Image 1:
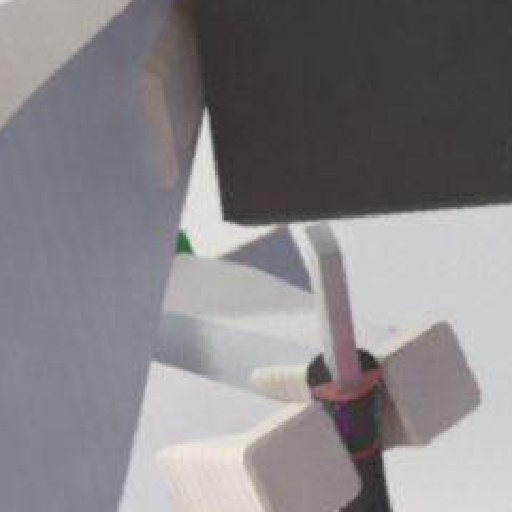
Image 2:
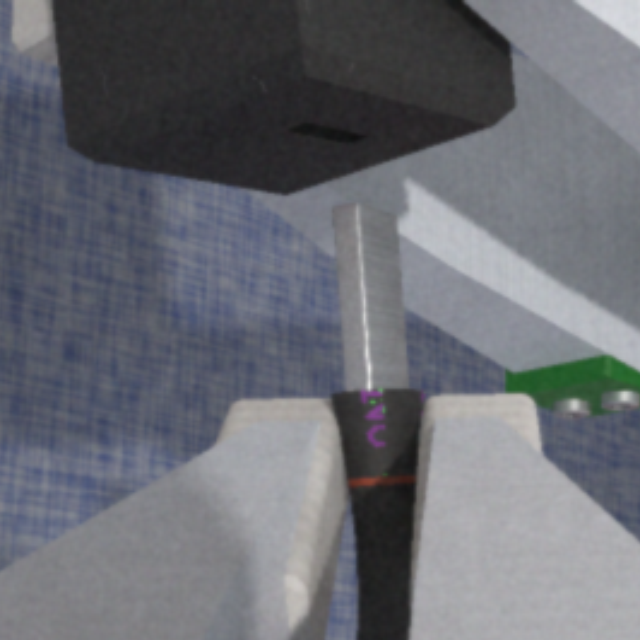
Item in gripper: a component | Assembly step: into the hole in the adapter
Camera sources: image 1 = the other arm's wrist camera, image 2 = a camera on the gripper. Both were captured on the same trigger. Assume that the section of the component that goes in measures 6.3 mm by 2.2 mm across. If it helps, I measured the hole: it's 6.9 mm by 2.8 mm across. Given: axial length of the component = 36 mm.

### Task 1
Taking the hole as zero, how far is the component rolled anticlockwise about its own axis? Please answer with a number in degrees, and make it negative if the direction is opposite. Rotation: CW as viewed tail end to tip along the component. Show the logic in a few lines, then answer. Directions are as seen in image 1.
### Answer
Across its tip, its midline runs from (309, 241) to (334, 235)
Matched to the hole, that would run from (309, 239) to (334, 236)
So it's rolled about 16° clockwise
Final answer: -16

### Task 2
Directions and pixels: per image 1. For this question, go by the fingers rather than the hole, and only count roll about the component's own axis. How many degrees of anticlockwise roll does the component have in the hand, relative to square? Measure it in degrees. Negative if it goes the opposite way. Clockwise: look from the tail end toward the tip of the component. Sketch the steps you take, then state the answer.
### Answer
Across its tip, its midline runs from (309, 241) to (334, 235)
Square in the fingers, that would run from (311, 243) to (332, 233)
So it's rolled about 24° anticlockwise
Final answer: 24
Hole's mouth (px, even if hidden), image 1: (369, 166)
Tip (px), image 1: (321, 238)
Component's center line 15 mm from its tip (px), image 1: (345, 386)
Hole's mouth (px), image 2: (327, 135)
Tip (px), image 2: (365, 211)
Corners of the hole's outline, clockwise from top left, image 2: (282, 132), (307, 123), (371, 138), (347, 146)
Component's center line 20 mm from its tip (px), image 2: (384, 480)
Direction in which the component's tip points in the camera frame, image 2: [-0.06, -1.00, -0.07]
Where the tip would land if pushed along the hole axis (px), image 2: (356, 115)
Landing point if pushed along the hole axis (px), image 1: (313, 163)

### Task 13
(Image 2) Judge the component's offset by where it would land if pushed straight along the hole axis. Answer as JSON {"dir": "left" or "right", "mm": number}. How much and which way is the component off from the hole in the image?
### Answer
{"dir": "right", "mm": 2.3}

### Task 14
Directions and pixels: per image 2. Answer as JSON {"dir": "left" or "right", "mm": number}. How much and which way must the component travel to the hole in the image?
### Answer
{"dir": "left", "mm": 2.3}
